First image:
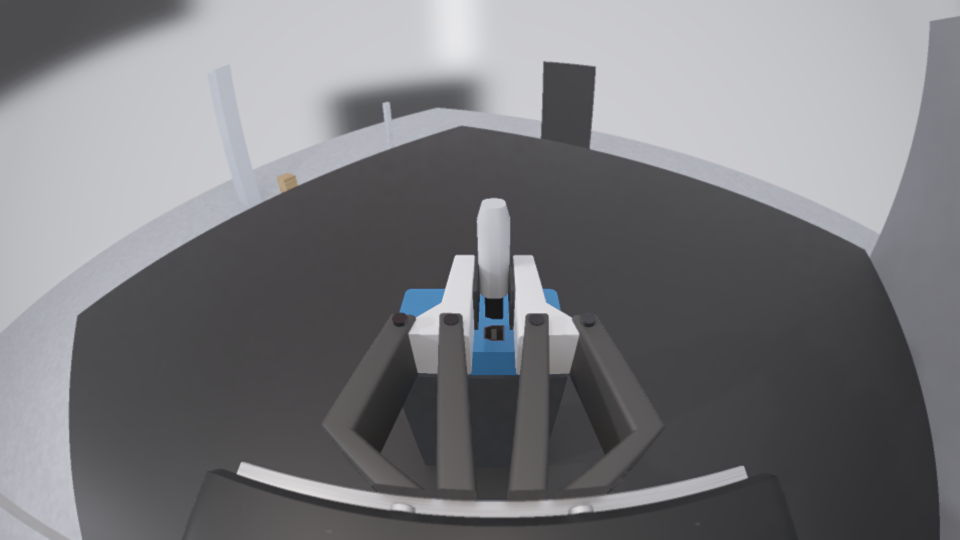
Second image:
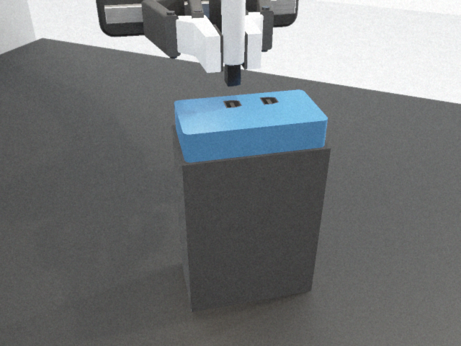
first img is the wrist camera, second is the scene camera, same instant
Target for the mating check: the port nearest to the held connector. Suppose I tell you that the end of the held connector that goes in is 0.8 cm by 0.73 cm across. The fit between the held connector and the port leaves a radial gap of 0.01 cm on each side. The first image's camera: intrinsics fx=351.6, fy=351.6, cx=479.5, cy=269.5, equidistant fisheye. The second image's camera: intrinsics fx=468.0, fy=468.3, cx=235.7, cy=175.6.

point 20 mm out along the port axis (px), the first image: (494, 297)
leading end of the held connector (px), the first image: (494, 312)
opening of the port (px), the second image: (232, 103)

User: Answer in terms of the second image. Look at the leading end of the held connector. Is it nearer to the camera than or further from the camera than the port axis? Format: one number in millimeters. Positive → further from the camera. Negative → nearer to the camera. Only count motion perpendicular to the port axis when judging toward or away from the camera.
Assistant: 0
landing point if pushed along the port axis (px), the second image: (232, 103)
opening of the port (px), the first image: (494, 332)
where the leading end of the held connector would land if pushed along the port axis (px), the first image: (494, 332)
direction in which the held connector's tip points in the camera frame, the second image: [-0.01, 0.83, 0.55]
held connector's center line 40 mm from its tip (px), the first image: (493, 226)
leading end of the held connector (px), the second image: (232, 83)

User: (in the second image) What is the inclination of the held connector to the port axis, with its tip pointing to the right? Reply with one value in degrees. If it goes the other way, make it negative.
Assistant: 0
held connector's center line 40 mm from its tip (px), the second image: (233, 5)
